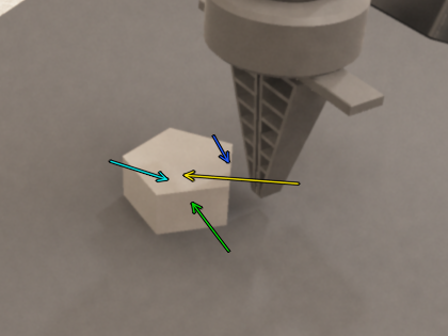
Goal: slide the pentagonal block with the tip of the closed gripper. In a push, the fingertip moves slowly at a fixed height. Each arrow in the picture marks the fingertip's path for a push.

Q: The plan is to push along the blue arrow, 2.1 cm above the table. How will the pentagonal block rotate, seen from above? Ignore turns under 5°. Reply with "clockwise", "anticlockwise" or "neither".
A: clockwise
